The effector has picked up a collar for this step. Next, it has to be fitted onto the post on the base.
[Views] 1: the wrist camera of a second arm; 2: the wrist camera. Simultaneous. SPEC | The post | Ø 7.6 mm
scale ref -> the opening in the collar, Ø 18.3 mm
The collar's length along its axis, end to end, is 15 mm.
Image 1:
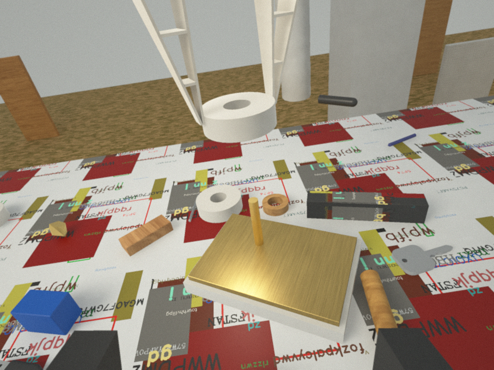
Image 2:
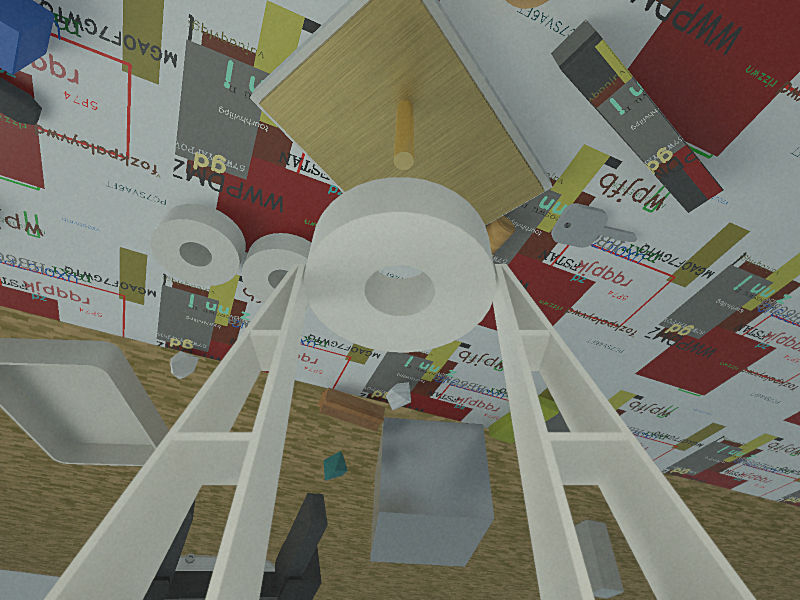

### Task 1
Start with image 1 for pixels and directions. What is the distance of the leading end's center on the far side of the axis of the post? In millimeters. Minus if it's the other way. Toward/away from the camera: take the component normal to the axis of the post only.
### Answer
4
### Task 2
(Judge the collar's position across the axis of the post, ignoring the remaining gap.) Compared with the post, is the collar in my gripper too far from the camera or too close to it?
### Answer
It's too far from the camera.
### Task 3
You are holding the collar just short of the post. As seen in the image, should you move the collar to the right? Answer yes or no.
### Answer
Yes
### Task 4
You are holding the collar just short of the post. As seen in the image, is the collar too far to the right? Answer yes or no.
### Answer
No
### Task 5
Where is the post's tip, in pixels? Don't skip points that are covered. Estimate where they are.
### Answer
[253, 199]
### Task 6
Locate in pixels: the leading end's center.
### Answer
[240, 126]
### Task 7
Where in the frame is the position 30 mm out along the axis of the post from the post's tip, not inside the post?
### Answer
[248, 166]
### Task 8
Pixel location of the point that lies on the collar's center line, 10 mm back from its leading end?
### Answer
[238, 112]
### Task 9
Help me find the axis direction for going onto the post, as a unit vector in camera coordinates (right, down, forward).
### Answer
[0.13, 0.82, 0.56]
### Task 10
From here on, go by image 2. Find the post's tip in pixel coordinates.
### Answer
[403, 161]
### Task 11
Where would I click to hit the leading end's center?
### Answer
[400, 254]
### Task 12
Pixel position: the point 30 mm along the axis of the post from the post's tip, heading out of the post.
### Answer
[402, 206]
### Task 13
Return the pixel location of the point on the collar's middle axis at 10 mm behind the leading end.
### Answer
[400, 278]
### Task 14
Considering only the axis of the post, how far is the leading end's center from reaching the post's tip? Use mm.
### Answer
60 mm
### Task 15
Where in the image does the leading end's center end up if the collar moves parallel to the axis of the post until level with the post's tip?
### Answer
[403, 151]
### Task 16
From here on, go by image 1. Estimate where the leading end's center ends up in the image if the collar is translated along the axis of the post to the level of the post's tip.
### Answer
[250, 197]
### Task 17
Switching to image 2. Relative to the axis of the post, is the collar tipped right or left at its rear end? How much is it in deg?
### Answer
0 deg
